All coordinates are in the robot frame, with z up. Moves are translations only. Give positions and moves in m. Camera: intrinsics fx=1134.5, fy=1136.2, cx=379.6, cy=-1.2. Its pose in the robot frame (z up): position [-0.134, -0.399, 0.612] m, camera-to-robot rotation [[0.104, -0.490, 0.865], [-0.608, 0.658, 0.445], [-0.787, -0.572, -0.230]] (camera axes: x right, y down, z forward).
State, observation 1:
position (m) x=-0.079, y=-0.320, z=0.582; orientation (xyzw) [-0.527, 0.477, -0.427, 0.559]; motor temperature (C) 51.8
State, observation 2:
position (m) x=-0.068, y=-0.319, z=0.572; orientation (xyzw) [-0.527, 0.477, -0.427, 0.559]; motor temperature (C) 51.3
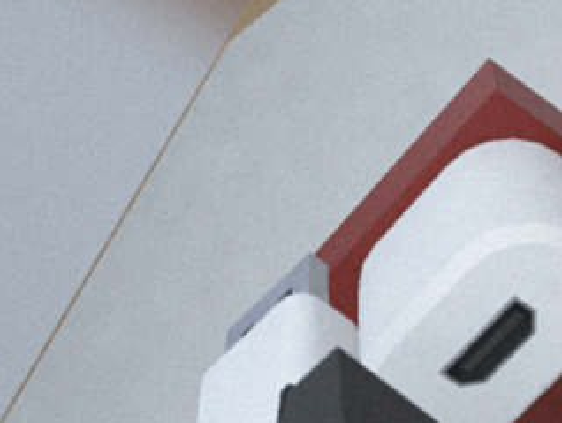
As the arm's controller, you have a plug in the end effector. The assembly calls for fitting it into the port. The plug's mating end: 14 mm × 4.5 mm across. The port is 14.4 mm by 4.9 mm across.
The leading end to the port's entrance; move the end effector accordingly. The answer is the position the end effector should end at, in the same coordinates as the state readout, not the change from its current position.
x=-0.053, y=-0.318, z=0.540
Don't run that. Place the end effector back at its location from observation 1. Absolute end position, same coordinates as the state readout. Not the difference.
x=-0.079, y=-0.320, z=0.582
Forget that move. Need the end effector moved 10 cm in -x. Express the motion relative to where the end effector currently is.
x=-0.100, y=0.000, z=0.000
